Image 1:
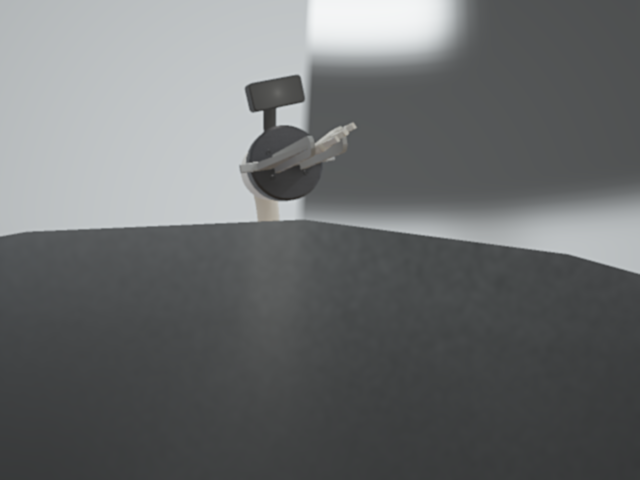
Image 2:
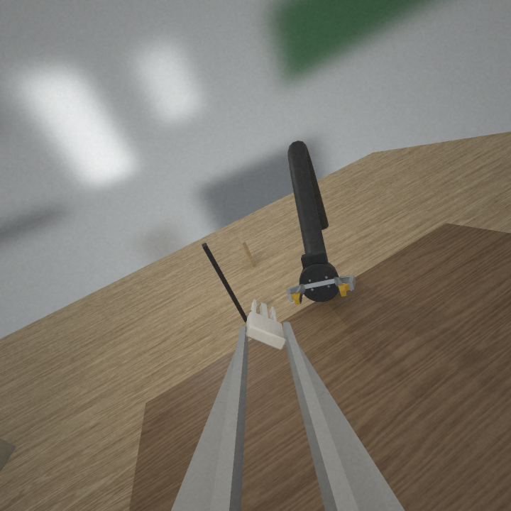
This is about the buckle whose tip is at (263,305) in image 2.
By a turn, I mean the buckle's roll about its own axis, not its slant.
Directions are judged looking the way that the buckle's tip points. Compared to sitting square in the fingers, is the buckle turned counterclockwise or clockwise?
clockwise
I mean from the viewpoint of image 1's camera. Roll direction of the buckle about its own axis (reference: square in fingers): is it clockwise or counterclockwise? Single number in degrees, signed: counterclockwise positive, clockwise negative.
29
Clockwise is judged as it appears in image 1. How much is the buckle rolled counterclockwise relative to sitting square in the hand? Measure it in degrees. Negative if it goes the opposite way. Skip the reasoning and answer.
29
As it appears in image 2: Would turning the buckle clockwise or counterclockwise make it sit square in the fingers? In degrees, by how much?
counterclockwise, 29 deg
